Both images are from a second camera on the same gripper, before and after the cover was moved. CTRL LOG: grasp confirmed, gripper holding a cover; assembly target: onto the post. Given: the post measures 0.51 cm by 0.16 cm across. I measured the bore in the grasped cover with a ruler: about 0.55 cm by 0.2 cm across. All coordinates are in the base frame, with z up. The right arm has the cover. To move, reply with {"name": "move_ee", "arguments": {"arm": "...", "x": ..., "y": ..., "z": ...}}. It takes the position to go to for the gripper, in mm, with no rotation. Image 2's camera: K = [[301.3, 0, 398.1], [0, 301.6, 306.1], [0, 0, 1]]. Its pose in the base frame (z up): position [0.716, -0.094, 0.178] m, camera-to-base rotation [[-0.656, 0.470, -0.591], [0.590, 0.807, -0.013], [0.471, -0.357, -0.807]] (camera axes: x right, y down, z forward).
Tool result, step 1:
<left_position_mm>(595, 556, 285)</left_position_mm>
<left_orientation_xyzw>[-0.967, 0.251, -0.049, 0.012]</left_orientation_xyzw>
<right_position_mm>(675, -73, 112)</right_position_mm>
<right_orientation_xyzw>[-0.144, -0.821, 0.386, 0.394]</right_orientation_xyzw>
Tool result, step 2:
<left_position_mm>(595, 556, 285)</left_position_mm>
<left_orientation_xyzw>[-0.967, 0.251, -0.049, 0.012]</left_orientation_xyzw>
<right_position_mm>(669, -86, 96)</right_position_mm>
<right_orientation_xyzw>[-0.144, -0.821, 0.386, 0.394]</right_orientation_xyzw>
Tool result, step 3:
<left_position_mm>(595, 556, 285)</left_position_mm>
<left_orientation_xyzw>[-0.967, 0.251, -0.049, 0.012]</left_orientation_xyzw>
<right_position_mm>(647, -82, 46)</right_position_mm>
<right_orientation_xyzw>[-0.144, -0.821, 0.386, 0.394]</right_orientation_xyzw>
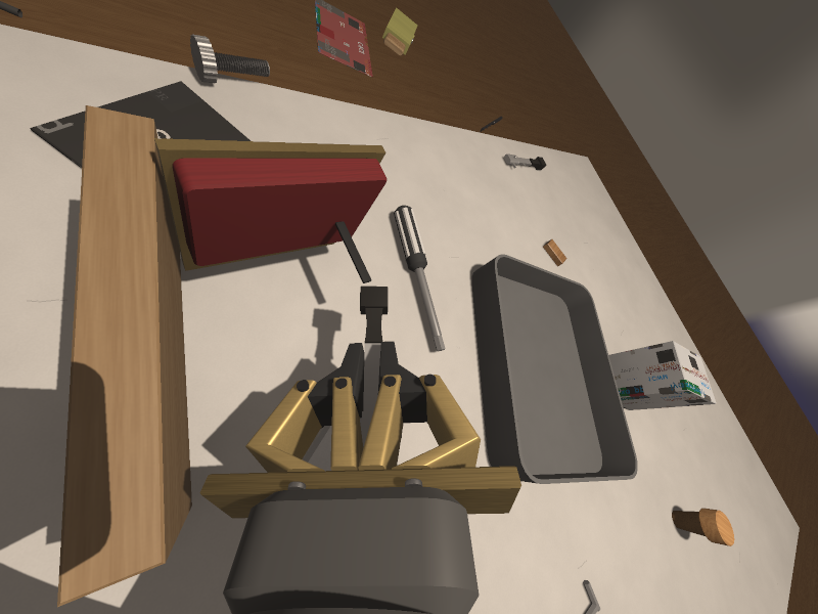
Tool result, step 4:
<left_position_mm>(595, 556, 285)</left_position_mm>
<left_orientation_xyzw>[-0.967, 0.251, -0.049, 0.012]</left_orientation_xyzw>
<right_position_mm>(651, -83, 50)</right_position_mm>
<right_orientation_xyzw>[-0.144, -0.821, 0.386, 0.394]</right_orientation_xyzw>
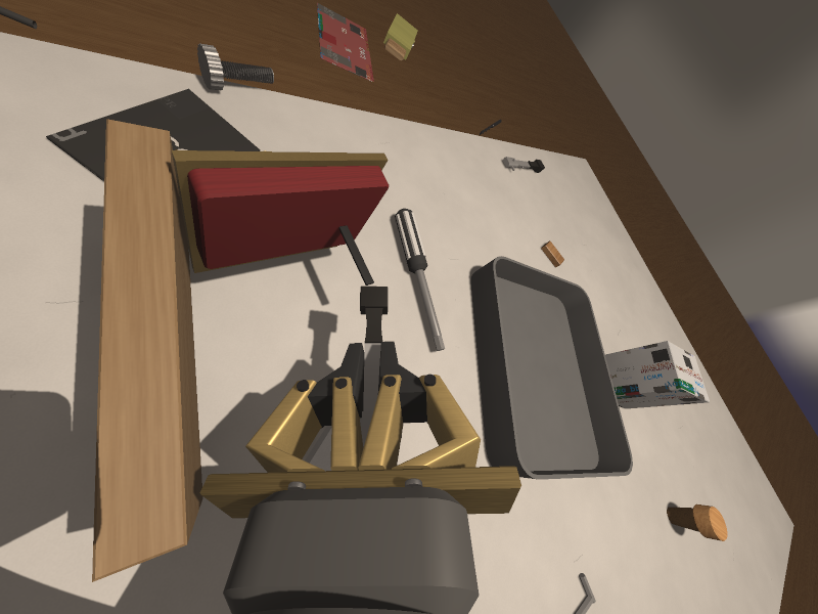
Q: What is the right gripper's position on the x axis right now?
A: 651
